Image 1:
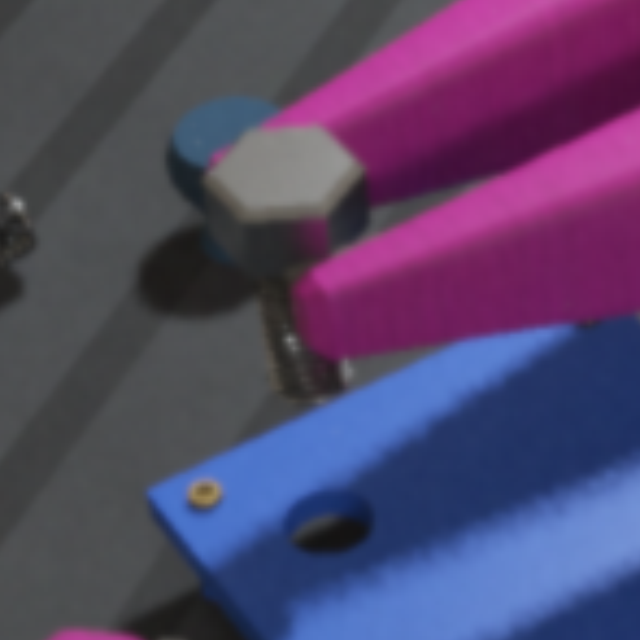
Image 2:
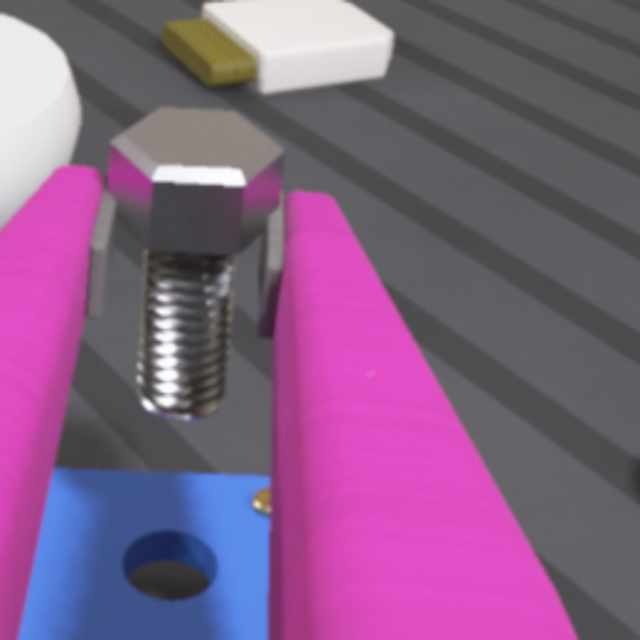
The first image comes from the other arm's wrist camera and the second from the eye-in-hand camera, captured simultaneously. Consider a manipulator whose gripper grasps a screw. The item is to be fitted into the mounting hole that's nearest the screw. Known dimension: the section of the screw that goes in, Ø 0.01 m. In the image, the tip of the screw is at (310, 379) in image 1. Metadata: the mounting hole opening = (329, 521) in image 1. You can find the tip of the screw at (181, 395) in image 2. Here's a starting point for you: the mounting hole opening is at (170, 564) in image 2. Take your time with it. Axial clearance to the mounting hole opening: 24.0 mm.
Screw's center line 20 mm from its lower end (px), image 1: (293, 248)
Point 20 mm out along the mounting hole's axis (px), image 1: (314, 404)
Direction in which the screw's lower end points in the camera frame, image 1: [0.04, 0.72, 0.69]
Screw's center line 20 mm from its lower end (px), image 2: (191, 237)
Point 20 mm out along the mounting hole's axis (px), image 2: (178, 424)
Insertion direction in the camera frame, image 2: [-0.05, 0.92, 0.38]
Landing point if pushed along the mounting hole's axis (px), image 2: (170, 564)
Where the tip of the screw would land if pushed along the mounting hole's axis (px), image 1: (328, 521)

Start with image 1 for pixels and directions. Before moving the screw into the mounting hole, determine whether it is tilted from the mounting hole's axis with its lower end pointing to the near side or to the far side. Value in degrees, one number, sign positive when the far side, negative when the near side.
0

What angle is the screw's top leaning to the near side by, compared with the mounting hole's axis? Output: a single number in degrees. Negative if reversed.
0

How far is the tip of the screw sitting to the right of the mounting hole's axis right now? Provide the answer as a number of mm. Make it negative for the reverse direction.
0
